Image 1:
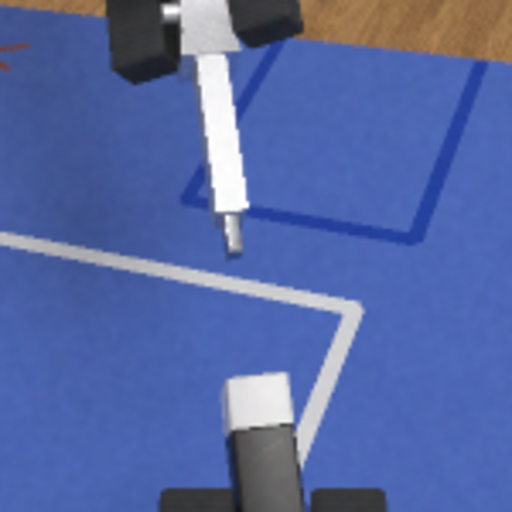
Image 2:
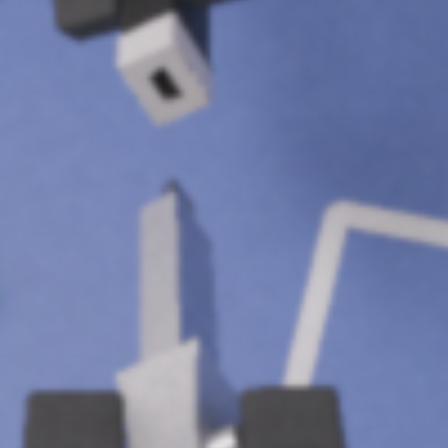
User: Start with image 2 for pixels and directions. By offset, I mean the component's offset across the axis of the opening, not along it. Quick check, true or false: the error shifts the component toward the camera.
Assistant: False
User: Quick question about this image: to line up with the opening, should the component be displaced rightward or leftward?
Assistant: It should be displaced leftward.
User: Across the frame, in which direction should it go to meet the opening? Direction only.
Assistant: left
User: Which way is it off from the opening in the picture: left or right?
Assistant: Right
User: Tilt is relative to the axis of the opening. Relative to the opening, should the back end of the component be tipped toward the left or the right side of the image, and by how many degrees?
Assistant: Toward the left side, 1.7 degrees
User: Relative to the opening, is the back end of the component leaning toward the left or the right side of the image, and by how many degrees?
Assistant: Toward the right side, 1.7 degrees
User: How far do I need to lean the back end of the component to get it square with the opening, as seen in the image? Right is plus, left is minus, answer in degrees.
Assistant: -1.7°
